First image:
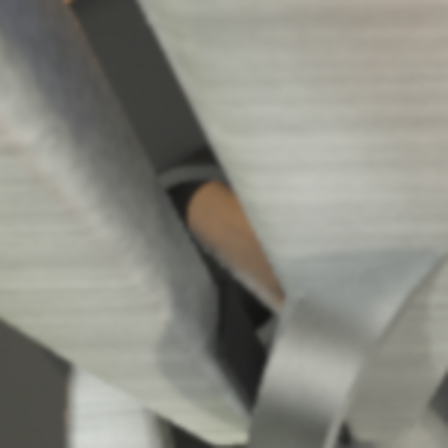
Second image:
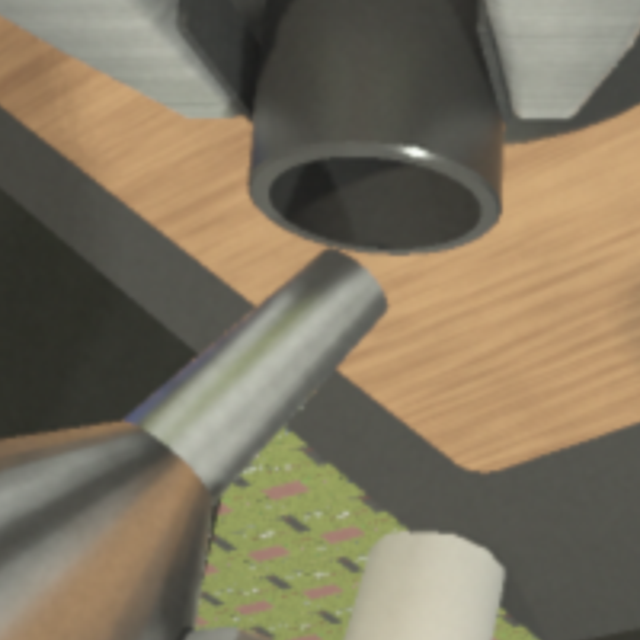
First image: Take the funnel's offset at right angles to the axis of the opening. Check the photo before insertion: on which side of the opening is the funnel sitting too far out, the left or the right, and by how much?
The right, 3 mm
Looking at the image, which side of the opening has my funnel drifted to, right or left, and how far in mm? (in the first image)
Right, 3 mm
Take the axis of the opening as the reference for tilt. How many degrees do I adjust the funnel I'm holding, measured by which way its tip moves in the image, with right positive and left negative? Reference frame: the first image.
34°
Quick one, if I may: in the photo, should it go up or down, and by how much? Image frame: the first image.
Down, 6 mm
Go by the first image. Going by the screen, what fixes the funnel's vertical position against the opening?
Bring it lower
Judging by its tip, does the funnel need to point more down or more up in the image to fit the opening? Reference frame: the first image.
down
